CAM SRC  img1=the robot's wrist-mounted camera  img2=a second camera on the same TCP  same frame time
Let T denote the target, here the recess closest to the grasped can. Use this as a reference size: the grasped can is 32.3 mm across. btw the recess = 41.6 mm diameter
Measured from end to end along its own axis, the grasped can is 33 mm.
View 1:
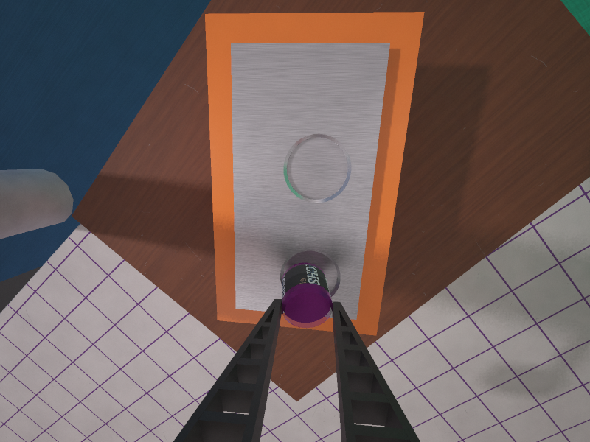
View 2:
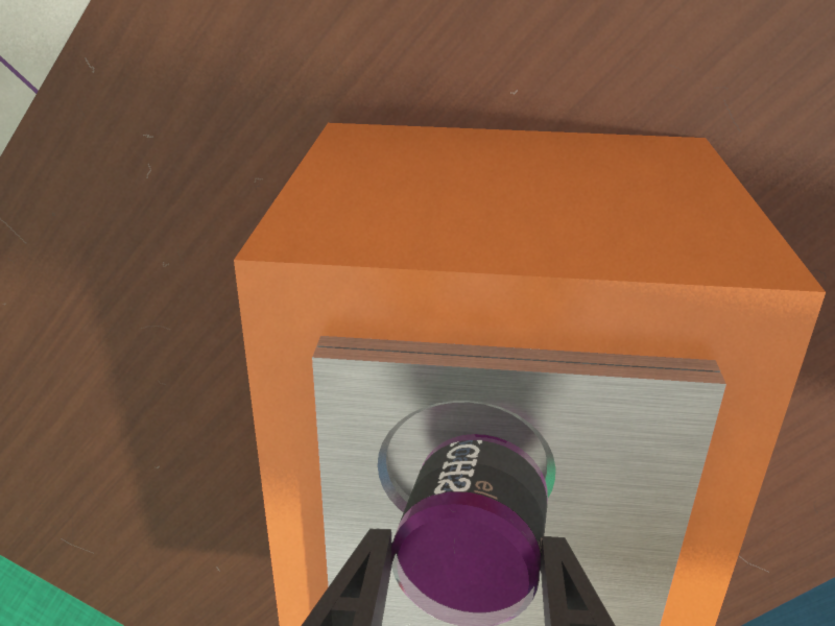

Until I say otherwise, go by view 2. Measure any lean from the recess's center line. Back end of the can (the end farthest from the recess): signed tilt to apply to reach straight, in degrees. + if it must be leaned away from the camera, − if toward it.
9°
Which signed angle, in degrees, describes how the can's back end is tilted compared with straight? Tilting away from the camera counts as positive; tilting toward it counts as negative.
-9°
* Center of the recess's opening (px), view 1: (309, 277)
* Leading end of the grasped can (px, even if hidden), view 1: (303, 279)
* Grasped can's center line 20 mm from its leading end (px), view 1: (305, 297)
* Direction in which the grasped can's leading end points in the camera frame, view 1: [-0.03, -0.40, 0.92]
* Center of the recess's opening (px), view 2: (465, 472)
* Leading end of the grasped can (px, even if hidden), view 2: (483, 486)
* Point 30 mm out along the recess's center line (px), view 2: (460, 564)
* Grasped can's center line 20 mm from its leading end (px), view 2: (470, 536)
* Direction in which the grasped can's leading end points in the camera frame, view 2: [0.22, -0.36, 0.91]
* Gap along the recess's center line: 4.6 mm
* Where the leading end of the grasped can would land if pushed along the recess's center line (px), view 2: (483, 473)
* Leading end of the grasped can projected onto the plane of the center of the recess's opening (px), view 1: (303, 277)
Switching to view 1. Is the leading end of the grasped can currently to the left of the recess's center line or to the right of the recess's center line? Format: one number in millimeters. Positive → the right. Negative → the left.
-4.6
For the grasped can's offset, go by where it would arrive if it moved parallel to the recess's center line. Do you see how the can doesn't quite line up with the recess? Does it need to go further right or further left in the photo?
It needs to go further right.
